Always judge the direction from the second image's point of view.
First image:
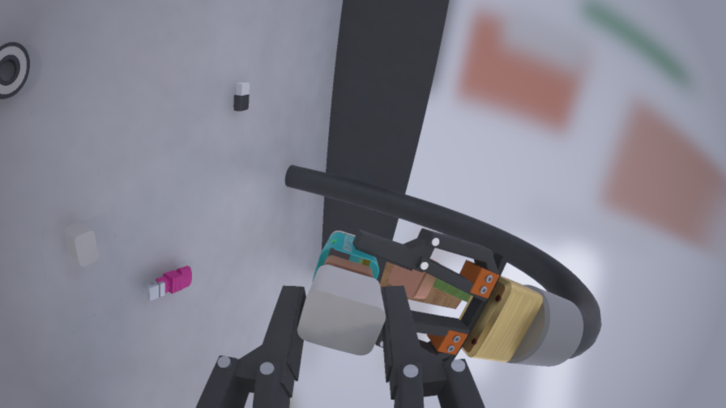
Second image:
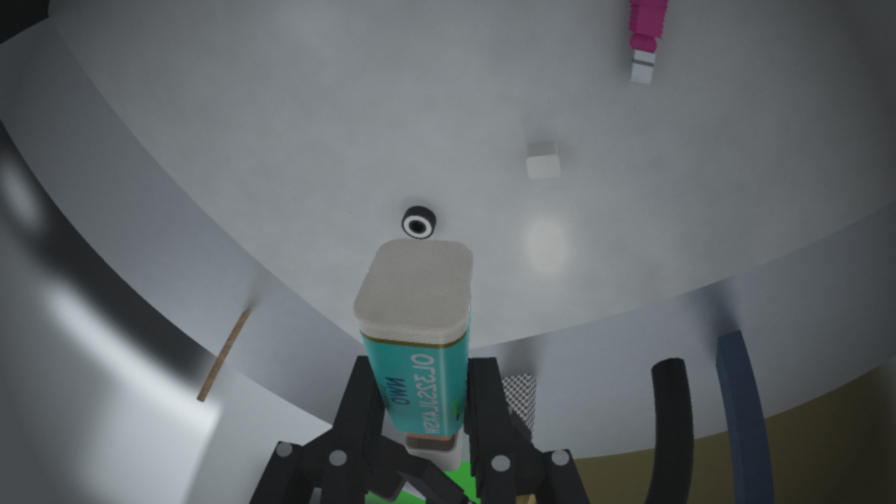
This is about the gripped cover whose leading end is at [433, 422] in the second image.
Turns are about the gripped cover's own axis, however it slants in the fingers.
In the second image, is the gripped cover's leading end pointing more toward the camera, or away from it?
toward
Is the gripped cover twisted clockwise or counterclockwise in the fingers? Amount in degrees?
counterclockwise, 18.5°
